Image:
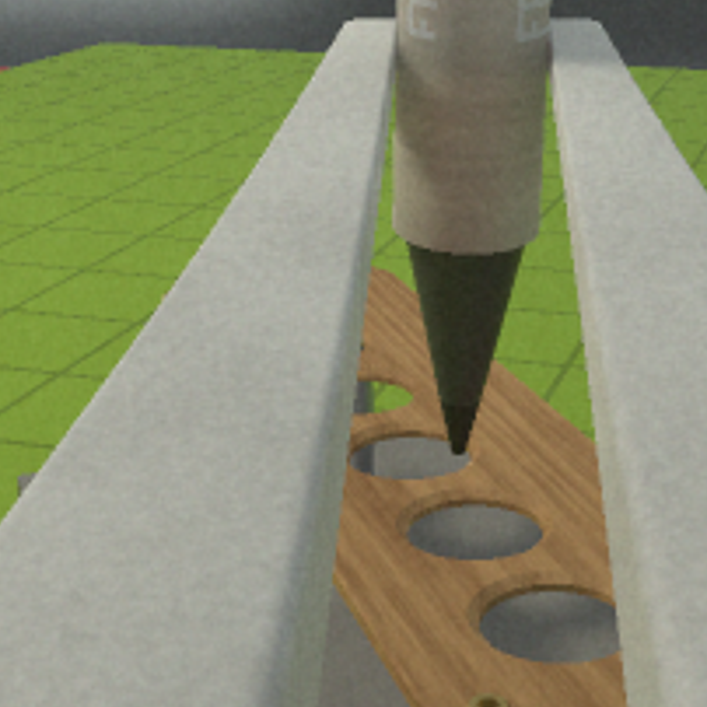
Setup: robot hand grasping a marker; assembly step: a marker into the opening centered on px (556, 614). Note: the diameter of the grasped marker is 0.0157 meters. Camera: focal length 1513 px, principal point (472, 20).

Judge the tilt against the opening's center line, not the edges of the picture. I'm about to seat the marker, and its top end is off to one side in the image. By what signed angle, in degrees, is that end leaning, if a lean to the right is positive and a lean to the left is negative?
2°
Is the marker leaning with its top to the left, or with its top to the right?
Top to the right
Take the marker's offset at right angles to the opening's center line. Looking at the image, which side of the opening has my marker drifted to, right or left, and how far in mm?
Left, 11 mm
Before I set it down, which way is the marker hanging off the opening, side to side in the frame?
Left
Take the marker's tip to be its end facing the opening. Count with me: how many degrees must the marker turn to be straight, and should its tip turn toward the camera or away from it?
6 degrees, toward the camera.
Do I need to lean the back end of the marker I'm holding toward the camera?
No.
